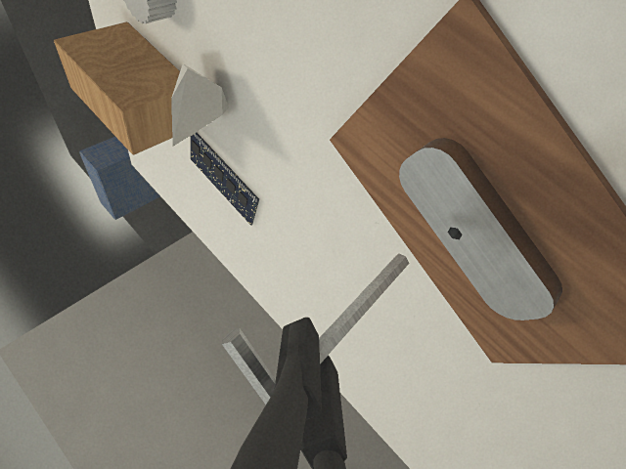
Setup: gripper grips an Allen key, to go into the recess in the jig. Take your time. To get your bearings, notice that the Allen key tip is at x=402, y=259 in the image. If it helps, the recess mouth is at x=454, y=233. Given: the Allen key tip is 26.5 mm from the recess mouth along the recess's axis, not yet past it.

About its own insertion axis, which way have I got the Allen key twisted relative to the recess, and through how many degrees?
Clockwise, through 16 degrees.
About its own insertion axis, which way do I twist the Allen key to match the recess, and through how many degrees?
Counterclockwise, through 16 degrees.
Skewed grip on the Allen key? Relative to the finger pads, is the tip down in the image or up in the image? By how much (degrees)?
Up, 4°
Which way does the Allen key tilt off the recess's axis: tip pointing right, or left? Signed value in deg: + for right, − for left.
-3
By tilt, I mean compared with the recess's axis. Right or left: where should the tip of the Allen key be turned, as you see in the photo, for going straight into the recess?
right
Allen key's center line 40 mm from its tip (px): x=330, y=338
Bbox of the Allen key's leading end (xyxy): [395, 253, 409, 265]
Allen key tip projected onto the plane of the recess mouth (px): x=441, y=221
